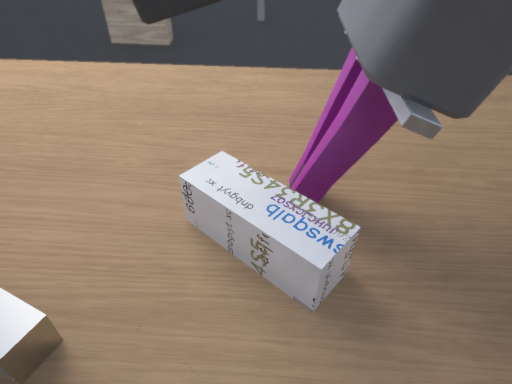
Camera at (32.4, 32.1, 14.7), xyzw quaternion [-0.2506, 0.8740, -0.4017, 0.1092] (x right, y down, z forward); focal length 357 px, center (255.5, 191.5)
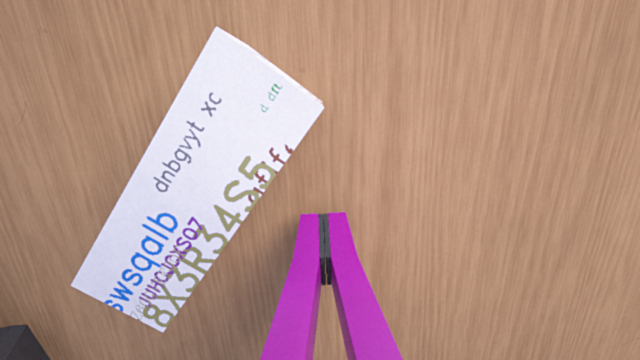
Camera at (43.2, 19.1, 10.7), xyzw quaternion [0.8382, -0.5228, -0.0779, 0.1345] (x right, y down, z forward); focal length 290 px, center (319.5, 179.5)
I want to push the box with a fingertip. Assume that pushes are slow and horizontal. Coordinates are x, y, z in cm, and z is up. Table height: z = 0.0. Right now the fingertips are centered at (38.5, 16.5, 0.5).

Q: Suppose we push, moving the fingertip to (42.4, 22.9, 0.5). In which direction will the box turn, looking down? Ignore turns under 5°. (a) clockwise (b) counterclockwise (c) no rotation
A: b

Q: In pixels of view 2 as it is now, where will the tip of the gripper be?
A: (200, 55)

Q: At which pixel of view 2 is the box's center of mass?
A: (206, 186)

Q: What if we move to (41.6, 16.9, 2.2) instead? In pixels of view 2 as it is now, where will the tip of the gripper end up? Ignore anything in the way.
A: (359, 169)

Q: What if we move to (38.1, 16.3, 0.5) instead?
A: (323, 238)

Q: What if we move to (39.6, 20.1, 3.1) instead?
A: (226, 190)
